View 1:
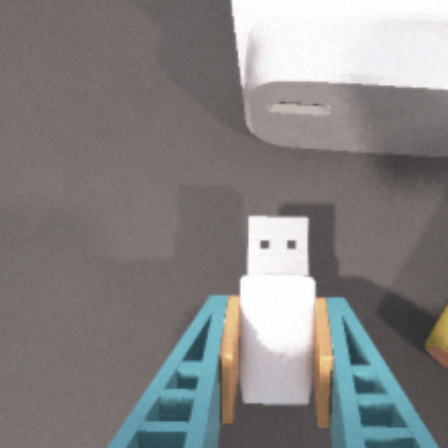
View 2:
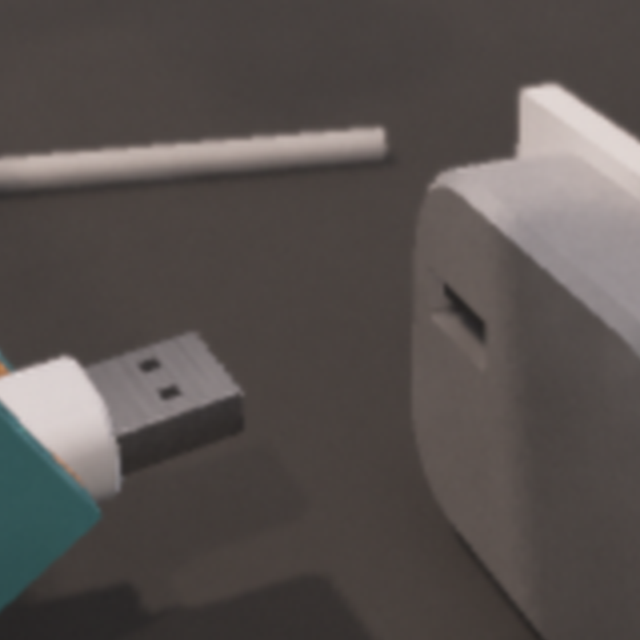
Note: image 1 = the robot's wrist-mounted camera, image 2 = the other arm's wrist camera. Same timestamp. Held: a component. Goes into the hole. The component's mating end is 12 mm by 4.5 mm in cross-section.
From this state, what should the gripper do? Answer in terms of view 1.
Tilt the component's back end 3.5 degrees left and 5.5 degrees towards the camera, pivoting on its tip. Move the component 2.3 mm right and 2.3 mm towards the camera. Then push it straight in.
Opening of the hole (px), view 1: (298, 108)
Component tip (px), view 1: (278, 218)
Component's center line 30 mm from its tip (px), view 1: (276, 371)
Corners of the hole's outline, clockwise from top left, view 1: (267, 101), (329, 105), (328, 115), (267, 111)
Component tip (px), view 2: (220, 379)
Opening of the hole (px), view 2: (456, 318)
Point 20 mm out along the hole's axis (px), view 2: (262, 361)
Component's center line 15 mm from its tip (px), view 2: (61, 435)
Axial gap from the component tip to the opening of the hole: 23.3 mm
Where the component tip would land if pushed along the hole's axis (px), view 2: (446, 329)
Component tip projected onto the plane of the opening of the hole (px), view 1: (286, 112)

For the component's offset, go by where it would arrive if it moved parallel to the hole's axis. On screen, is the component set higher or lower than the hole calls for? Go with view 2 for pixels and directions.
lower

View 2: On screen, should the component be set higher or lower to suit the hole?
higher
